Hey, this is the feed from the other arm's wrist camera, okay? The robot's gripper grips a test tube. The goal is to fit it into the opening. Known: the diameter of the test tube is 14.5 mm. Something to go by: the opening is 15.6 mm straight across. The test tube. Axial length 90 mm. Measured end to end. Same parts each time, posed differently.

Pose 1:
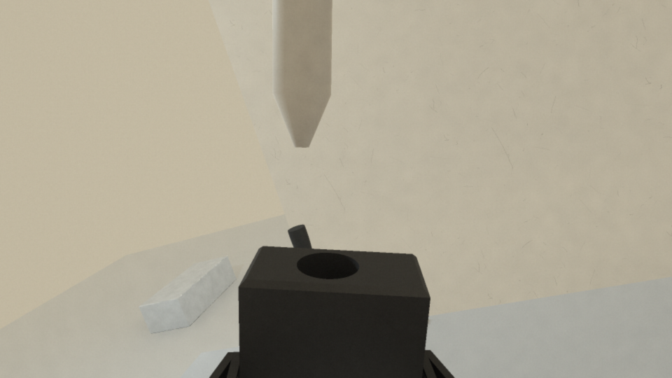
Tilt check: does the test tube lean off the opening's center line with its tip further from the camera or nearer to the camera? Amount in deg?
Nearer, 8°
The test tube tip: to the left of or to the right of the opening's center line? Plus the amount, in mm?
Left, 7.5 mm
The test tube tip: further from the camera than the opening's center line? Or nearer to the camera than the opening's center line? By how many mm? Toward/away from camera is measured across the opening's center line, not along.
Further, 9.1 mm
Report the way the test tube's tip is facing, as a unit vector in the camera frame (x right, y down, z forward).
[-0.02, 0.99, 0.13]

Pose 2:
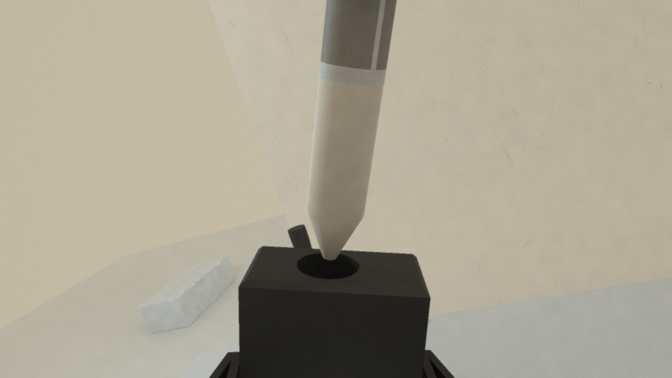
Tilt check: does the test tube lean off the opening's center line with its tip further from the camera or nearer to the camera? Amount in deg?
Further, 7°
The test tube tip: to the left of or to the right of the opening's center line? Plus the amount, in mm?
Right, 0.3 mm
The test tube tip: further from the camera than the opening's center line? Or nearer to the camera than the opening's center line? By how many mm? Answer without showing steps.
Further, 4.4 mm
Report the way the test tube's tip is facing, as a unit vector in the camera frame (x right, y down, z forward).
[-0.11, 0.93, 0.36]

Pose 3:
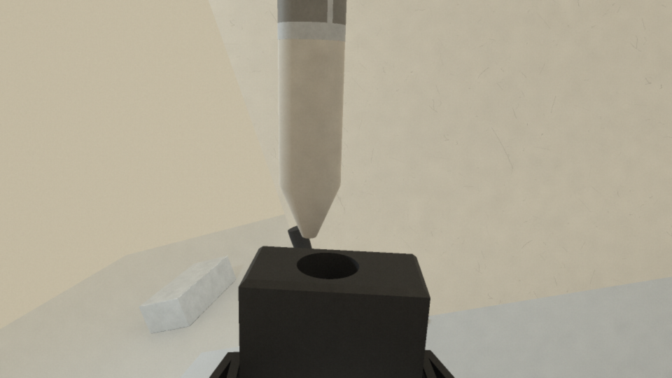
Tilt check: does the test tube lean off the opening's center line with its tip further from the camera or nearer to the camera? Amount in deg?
Further, 1°
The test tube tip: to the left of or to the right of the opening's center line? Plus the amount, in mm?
Left, 4.8 mm
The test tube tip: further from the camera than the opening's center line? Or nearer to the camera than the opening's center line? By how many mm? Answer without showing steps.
Nearer, 0.4 mm
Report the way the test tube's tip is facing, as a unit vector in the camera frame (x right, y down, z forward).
[-0.03, 0.96, 0.27]

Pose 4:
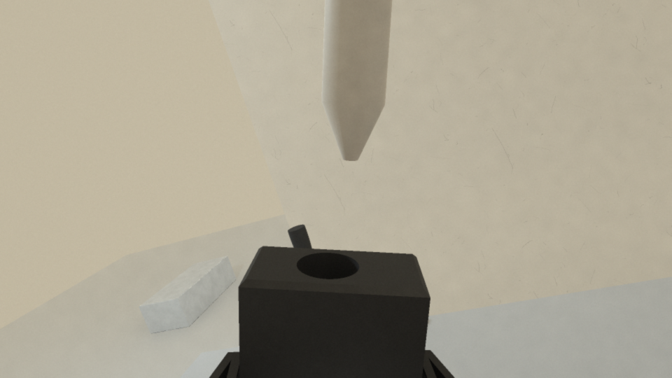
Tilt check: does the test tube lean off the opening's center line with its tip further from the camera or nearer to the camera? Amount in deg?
0°
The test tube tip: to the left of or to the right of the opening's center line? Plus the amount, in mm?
Right, 4.2 mm
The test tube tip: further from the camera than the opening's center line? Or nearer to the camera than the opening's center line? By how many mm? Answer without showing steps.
Further, 0.6 mm
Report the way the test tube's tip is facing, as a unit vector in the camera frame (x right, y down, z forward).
[-0.04, 0.97, 0.26]

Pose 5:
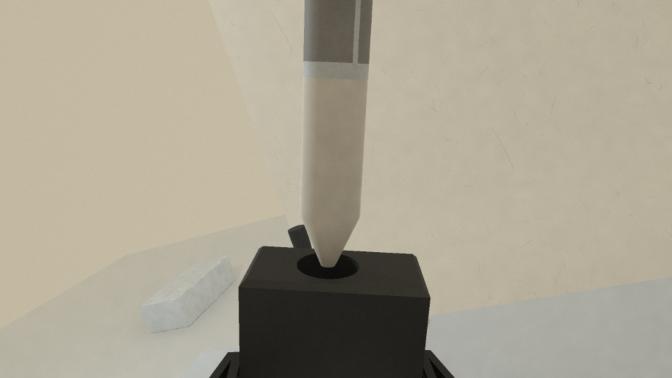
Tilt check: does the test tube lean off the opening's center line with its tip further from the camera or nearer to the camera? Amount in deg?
0°
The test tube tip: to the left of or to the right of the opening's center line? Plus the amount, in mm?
0.0 mm
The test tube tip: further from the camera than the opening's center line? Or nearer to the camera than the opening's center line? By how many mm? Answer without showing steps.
0.0 mm
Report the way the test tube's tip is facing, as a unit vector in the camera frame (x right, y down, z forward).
[-0.04, 0.97, 0.26]
